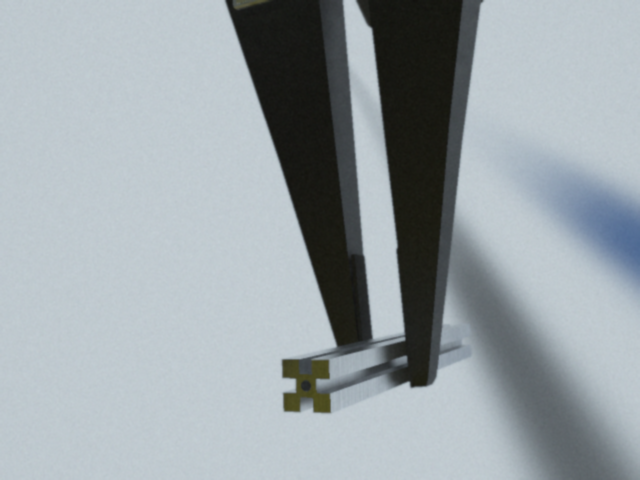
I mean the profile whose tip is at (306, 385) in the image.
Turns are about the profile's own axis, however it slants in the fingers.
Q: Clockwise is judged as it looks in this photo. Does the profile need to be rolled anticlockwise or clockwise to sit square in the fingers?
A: anticlockwise
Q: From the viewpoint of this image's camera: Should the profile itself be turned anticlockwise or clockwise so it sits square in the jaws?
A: anticlockwise
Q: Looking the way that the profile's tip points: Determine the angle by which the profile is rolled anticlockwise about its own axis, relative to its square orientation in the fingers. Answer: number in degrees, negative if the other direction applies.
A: +4.0
